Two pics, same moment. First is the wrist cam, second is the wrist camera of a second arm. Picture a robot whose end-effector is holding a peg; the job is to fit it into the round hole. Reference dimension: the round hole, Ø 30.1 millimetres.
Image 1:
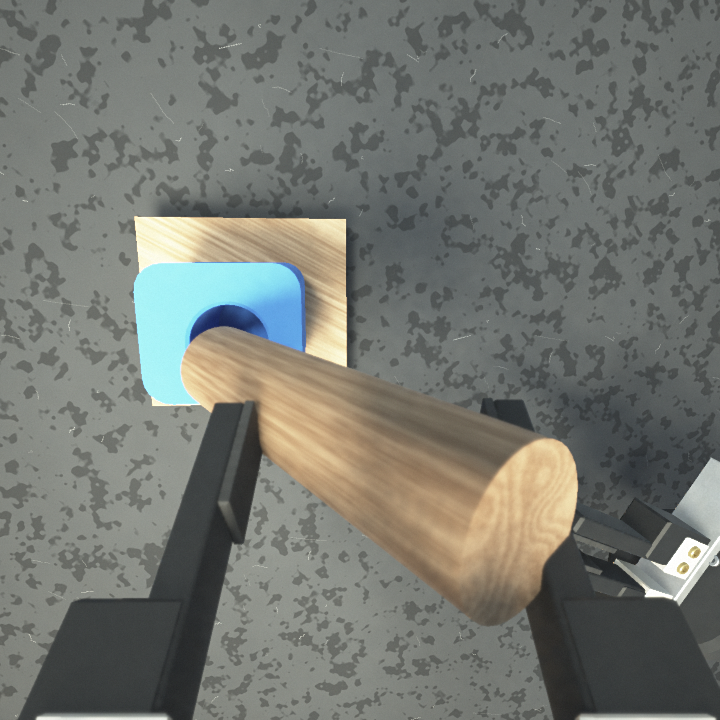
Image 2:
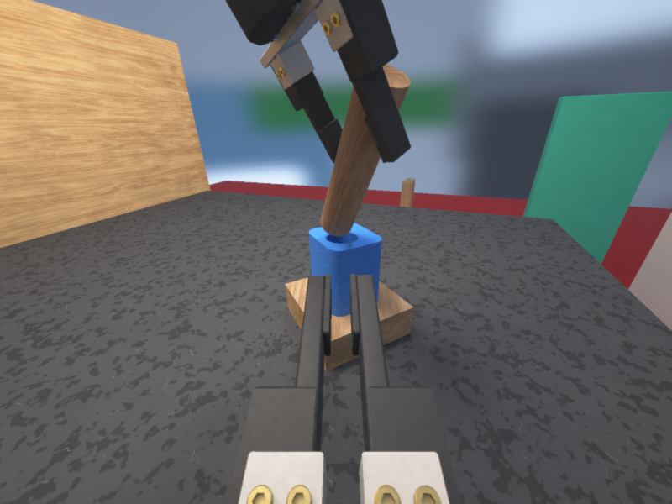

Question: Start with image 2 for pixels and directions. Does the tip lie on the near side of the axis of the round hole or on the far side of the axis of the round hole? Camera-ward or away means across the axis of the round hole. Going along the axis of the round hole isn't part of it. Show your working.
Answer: Image 2: tip at [336, 223], round hole at [342, 236]
Image 1: tip at [222, 367], round hole at [228, 344]
Let g be the gap along the axis, d the offset away from image 2's camera, and s the offset to the right in image 2
s ≈ -5.2 mm
In image 2 it looks 11.7 mm out along the axis: 0.92 g + 0.38 d = 11.7
In image 1 it looks 4.3 mm across the axis (down is positive): -0.95 d - 0.31 s = 4.3
Solving: g = 13.9 mm, d = -2.8 mm
=> near side

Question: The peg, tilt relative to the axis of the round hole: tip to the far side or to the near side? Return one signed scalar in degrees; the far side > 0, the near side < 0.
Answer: 29

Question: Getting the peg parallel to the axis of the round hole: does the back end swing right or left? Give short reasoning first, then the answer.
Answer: Tip at [336, 223]
50 mm back along its center line: [350, 180]
If it were straight, that would be at [335, 166]
The difference has a component of 14.6 px right
At about 1.27 px/mm, that's 14.6 / 1.27 = 11.5 mm
Its back end leans asin(11.5 / 50) = 13° that way, so its tip points left
=> left

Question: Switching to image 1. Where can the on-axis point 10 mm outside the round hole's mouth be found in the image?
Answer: [223, 349]

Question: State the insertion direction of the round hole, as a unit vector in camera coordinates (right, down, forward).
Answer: [-0.10, -0.21, 0.97]

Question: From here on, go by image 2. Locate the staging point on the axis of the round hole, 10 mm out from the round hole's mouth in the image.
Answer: [341, 226]

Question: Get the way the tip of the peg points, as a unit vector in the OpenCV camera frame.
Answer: [-0.21, 0.57, 0.80]

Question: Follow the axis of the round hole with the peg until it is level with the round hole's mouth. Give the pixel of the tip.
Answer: [336, 237]

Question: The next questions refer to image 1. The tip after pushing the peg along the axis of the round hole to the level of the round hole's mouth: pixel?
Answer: [229, 359]

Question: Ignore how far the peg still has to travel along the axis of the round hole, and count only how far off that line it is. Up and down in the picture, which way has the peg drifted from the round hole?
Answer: Down

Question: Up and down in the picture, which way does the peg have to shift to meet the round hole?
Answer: Up

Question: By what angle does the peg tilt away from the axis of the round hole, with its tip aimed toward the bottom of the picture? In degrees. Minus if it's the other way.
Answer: -1
